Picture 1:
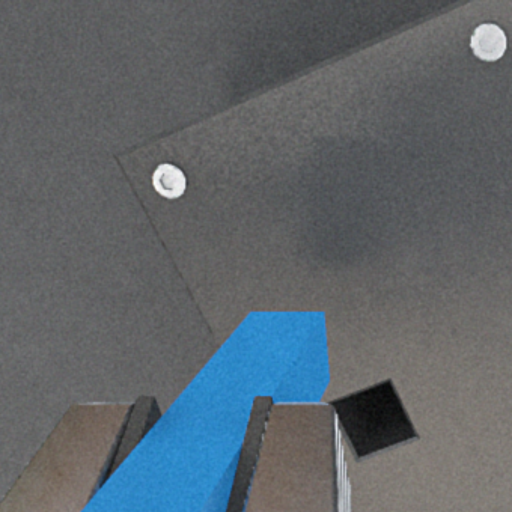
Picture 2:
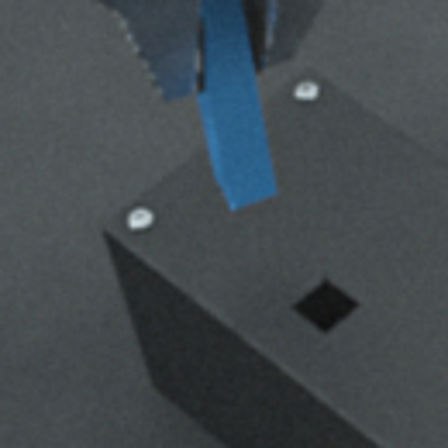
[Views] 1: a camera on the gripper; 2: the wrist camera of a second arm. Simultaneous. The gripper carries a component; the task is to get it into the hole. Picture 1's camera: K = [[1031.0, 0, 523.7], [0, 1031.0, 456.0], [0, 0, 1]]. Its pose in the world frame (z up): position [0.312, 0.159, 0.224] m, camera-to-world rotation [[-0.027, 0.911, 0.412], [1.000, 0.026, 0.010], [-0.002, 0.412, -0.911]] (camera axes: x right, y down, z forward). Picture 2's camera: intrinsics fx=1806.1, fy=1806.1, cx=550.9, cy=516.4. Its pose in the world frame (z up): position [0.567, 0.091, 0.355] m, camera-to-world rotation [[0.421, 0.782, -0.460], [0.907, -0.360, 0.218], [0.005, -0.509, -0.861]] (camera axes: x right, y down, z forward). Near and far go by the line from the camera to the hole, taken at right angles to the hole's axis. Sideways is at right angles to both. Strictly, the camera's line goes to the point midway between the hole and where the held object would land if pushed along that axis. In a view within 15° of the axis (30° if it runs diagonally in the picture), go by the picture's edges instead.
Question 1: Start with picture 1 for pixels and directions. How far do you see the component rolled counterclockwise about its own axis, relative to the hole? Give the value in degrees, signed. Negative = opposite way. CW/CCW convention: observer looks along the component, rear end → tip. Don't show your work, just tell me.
-22

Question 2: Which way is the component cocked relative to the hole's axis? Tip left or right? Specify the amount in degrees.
0 deg

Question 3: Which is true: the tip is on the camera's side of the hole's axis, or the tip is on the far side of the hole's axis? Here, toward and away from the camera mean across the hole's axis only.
camera's side

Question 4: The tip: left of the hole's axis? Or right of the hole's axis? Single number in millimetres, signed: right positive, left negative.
-13.3

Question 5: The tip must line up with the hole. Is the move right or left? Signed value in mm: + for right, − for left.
+13.3
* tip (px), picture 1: (291, 346)
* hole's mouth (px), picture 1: (373, 421)
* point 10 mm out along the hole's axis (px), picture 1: (363, 450)
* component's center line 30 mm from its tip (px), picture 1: (222, 451)
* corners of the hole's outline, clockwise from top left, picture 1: (330, 404), (389, 382), (415, 437), (358, 459)
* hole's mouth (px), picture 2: (325, 304)
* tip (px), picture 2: (246, 185)
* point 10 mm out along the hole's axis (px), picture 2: (320, 269)
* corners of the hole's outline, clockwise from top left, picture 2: (291, 305), (326, 276), (360, 302), (325, 332)
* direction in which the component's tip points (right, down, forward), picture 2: [-0.01, 0.51, 0.86]
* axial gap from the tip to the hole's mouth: 18.1 mm
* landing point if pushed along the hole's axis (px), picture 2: (259, 250)
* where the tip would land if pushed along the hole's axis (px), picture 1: (319, 303)
